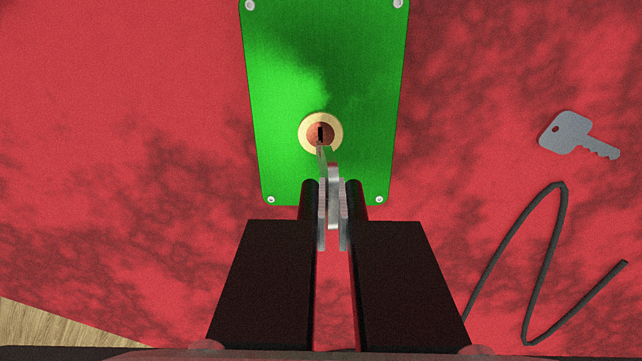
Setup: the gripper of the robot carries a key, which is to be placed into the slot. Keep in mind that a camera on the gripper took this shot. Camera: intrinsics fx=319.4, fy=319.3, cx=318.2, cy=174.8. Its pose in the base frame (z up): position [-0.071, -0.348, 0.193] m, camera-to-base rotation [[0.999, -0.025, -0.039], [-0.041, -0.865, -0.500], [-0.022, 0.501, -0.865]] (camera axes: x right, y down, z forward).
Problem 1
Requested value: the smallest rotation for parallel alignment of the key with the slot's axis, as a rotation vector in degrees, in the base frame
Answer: [5, -7, 0]
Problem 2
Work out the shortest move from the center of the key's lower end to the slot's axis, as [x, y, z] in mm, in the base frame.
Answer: [0.8, -1.0, 0.0]
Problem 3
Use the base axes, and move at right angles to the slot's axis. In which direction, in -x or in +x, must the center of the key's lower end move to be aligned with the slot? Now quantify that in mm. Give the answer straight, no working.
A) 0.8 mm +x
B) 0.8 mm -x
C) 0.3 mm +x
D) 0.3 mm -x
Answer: A
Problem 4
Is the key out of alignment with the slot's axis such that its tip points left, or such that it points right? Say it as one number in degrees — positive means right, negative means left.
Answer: -6
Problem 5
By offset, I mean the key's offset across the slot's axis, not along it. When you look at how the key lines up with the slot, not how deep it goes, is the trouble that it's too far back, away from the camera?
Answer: No
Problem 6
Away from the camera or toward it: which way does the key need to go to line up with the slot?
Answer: away
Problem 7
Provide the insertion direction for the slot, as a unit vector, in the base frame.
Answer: [0.00, 0.00, -1.00]
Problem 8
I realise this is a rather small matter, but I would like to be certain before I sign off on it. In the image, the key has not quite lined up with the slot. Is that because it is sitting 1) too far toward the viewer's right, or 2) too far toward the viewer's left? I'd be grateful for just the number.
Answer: 2
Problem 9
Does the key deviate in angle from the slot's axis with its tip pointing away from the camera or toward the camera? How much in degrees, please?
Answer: away, 6°
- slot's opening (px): (320, 135)
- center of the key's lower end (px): (318, 145)
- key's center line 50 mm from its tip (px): (331, 198)
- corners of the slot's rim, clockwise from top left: (317, 127), (322, 126), (322, 142), (318, 142)
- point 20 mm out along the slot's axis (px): (319, 152)
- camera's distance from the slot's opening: 16.0 cm
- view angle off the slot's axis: 23°
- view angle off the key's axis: 20°
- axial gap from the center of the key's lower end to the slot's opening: 14.8 mm
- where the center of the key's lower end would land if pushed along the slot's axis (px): (318, 133)
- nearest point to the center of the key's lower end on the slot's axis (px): (319, 147)
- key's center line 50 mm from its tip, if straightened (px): (314, 211)
